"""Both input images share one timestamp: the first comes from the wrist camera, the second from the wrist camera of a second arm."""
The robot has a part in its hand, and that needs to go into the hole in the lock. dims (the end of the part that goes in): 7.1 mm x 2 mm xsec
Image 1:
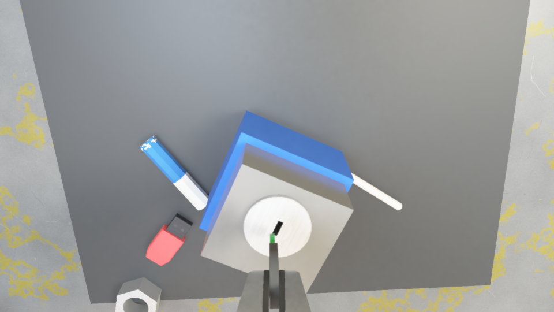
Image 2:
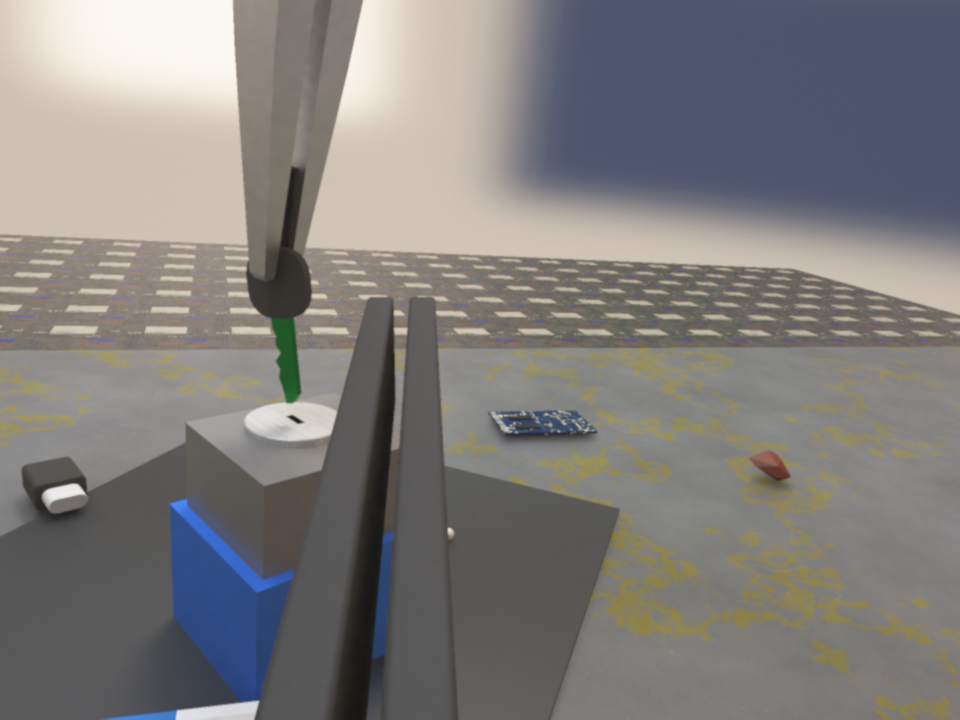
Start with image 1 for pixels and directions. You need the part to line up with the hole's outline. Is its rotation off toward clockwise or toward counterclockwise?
It's off toward counterclockwise.
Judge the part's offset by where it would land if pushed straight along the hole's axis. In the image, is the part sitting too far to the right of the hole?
No
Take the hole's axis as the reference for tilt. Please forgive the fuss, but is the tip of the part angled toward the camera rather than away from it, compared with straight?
No
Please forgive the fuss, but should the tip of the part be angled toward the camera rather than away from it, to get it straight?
Yes
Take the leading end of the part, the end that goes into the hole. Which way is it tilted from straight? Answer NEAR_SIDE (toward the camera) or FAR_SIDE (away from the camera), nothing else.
FAR_SIDE
